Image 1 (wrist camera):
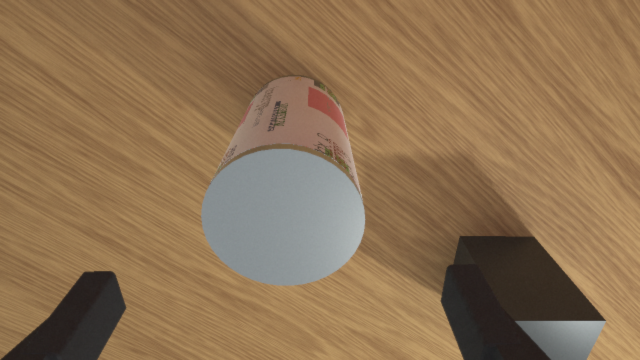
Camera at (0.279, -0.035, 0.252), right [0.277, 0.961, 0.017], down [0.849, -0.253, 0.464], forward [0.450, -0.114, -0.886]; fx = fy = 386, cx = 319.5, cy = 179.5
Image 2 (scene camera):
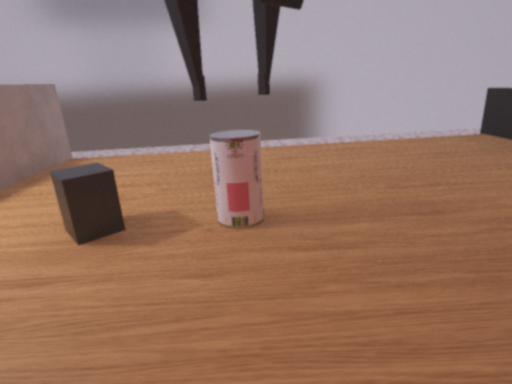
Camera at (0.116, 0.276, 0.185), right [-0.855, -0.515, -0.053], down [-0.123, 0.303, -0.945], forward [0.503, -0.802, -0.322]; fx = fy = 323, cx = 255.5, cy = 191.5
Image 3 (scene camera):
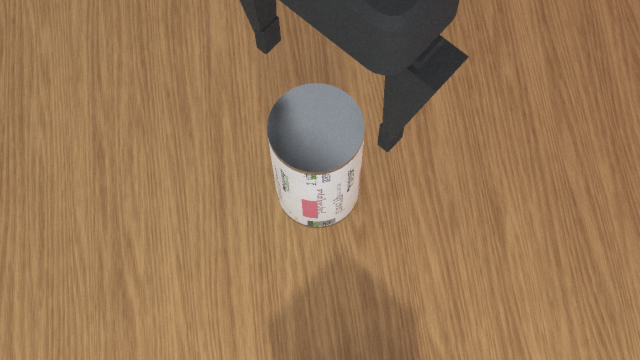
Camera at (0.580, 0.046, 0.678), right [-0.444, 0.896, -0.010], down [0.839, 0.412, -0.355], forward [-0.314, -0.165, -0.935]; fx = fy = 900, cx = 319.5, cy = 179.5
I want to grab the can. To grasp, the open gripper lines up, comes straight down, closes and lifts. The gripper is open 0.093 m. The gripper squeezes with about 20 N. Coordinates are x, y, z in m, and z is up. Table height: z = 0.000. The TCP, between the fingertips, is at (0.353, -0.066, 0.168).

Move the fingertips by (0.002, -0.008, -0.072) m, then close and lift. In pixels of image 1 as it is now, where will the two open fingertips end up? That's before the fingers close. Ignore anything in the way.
(178, 184) and (380, 181)

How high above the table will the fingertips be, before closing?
0.095 m

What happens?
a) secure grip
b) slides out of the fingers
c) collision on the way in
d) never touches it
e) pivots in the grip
a
